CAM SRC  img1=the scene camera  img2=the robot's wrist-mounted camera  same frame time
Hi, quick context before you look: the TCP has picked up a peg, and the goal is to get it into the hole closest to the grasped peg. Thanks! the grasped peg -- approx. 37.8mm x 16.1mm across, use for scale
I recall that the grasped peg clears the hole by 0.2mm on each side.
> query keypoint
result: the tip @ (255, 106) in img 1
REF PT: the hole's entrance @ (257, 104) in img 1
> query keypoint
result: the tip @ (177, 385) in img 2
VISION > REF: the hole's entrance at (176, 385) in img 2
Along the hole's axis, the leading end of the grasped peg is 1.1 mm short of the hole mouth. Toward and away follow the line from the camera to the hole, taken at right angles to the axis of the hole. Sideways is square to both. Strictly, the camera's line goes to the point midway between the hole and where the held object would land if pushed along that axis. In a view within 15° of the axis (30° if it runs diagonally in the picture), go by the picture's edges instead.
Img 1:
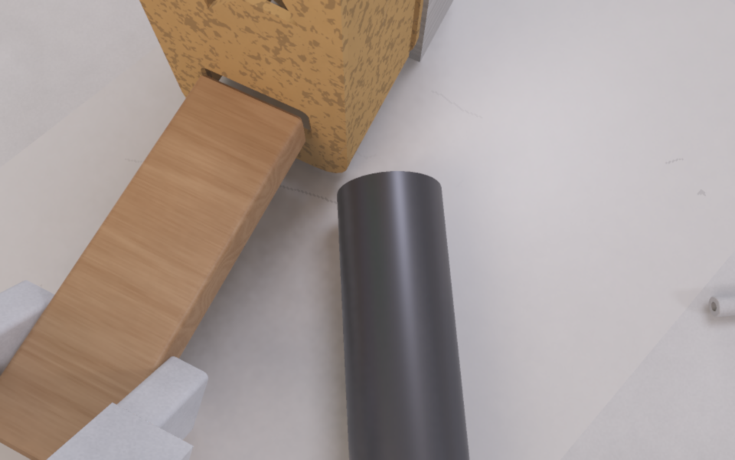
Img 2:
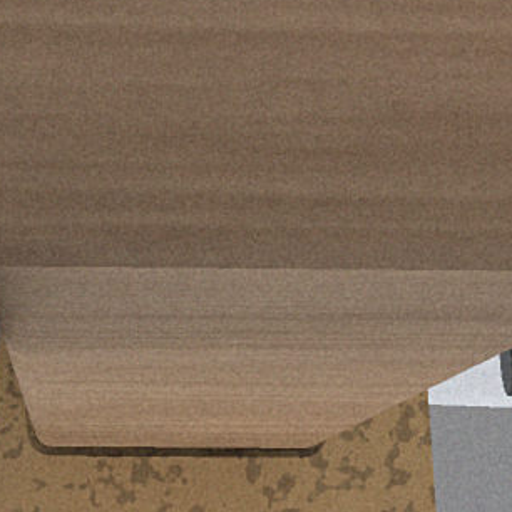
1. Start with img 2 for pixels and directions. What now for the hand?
It's lined up and straight, so push it straight in.
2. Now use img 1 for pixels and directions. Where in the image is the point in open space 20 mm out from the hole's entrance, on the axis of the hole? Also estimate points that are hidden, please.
(226, 153)
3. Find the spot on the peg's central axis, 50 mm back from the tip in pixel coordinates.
(175, 234)
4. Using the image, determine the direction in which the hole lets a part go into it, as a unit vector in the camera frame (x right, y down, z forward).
[0.44, -0.84, 0.31]
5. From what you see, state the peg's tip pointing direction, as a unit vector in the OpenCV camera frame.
[0.44, -0.84, 0.31]
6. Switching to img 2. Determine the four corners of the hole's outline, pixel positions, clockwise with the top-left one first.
(35, 323), (315, 325), (320, 450), (32, 447)
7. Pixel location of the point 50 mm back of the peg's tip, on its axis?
(209, 327)
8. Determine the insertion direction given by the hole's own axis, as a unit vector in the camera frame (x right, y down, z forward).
[-0.01, 0.33, 0.94]
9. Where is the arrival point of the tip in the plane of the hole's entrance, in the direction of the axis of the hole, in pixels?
(176, 386)
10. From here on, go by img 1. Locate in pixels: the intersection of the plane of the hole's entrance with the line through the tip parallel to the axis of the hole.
(257, 104)
